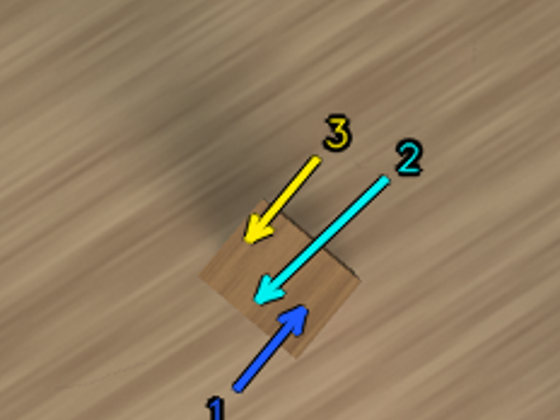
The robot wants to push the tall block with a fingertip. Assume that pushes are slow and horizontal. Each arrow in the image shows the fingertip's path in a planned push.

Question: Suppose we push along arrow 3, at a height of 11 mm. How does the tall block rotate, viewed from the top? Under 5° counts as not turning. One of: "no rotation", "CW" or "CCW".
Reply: CCW
